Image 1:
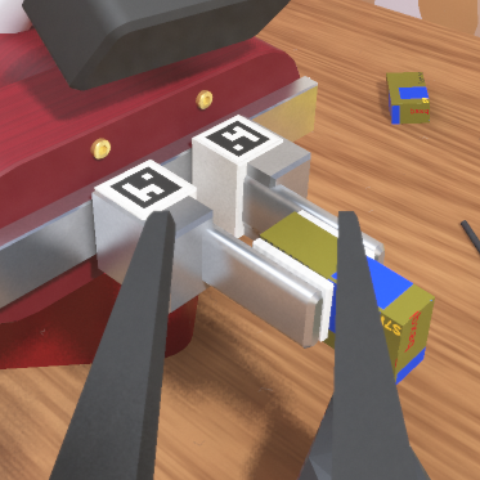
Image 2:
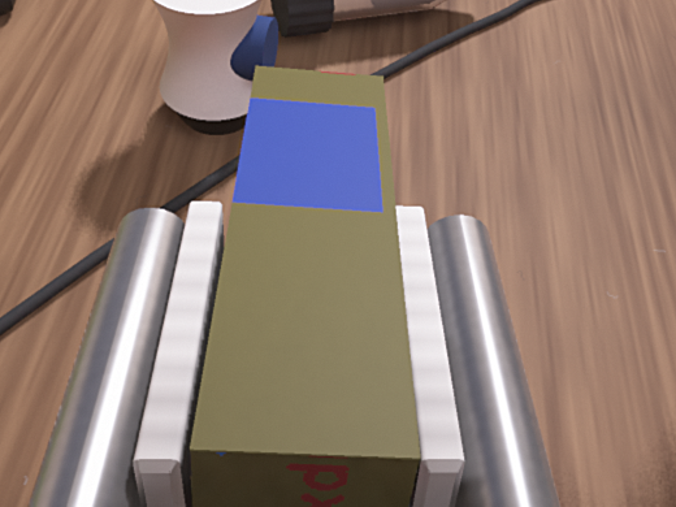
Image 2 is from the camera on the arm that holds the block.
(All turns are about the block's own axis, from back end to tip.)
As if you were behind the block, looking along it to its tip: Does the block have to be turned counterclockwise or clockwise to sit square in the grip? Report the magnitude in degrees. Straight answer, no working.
Counterclockwise, 3 degrees
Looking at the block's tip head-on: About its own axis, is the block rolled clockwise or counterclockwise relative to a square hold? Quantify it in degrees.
Counterclockwise, 3 degrees
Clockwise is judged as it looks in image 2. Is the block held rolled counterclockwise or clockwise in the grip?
Clockwise
